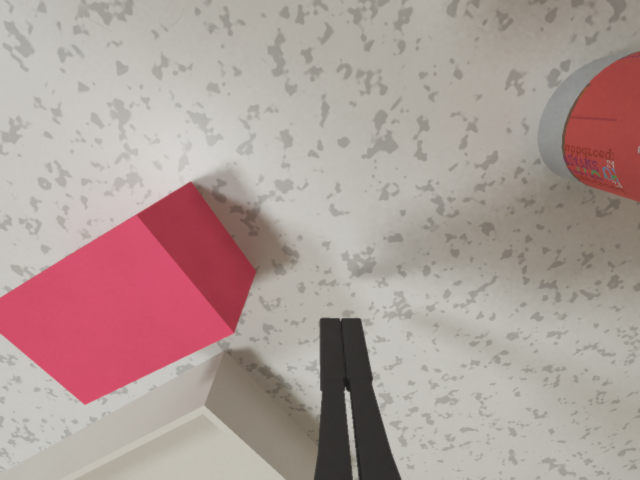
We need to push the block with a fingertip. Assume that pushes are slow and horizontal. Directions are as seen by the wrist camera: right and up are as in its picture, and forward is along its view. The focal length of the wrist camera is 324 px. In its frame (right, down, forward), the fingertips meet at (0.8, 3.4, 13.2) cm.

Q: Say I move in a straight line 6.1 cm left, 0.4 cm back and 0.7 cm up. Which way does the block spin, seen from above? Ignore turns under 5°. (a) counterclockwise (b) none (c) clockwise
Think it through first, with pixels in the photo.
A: The push goes from (340, 324) to (186, 308).
In the photo, it goes mostly left.
The center of mass is at (140, 288). Projected to the push's height, it's at (125, 304).
The push's line passes through the center of mass.
Pushing left, through the center of mass, slides it with almost no turn.
Answer: b

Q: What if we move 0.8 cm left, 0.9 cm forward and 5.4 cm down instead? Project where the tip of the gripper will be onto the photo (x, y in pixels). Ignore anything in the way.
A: (321, 443)

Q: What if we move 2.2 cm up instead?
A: (340, 270)
